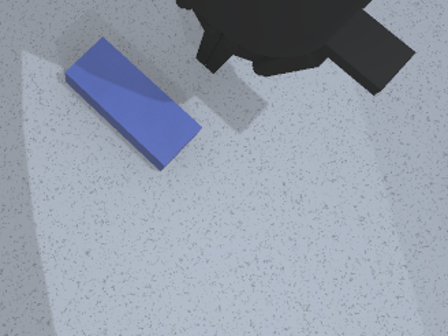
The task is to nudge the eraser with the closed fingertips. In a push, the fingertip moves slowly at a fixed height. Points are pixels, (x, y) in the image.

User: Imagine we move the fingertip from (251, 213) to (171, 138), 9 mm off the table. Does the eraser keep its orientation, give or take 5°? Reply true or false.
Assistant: true
